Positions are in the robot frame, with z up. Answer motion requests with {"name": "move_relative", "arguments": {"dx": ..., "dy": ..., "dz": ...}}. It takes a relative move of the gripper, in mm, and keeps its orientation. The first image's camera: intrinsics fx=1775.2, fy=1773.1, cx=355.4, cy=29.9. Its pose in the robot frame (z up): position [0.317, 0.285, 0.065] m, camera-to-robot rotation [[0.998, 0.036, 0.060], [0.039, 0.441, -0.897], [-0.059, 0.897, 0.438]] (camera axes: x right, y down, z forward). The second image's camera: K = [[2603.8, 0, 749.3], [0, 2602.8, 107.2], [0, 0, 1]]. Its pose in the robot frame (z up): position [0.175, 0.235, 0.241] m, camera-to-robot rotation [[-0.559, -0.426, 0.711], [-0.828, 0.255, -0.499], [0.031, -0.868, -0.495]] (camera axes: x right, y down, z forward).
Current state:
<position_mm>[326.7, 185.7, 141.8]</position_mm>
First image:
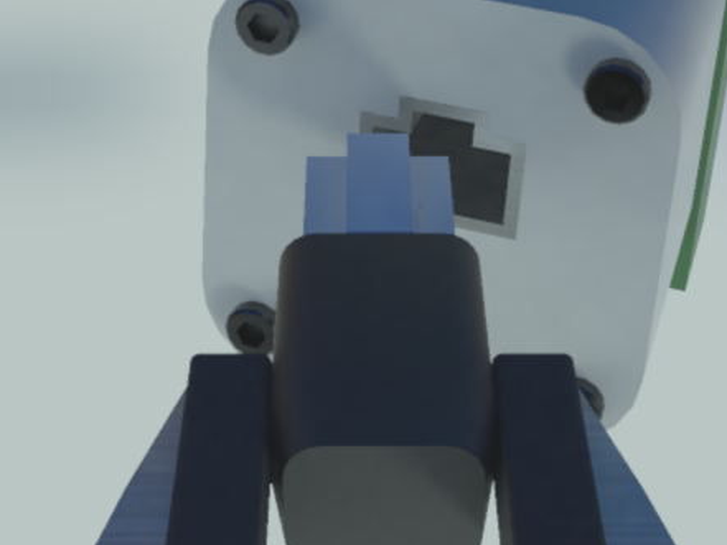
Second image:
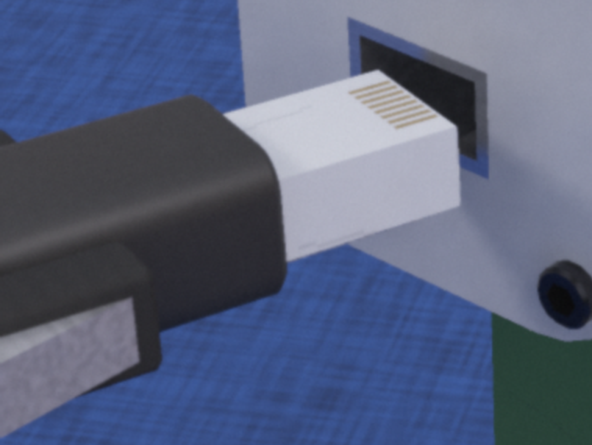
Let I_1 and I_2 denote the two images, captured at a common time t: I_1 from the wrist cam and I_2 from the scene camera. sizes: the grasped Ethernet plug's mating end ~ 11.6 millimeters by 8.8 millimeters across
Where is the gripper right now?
[326.7, 185.7, 141.8]
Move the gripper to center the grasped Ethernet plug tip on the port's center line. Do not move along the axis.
{"name": "move_relative", "arguments": {"dx": 3.9, "dy": 1.4, "dz": 0.0}}
